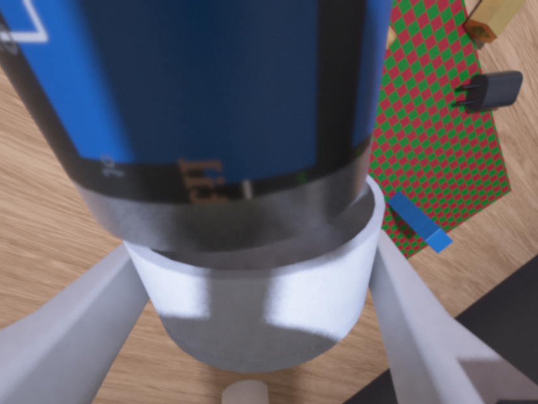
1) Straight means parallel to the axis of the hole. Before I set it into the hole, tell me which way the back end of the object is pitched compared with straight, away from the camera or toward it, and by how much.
Toward the camera by 3°
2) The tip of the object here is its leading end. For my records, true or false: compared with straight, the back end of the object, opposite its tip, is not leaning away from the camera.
True
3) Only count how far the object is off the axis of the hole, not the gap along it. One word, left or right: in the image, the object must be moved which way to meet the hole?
right
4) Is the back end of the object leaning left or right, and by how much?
Left, 2°
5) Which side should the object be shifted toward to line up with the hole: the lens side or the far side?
the far side
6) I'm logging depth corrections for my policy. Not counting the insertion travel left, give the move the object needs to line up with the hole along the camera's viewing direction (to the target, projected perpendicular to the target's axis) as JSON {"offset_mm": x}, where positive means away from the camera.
{"offset_mm": 7.5}
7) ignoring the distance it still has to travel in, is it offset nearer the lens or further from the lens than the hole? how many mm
nearer the lens, 7.5 mm
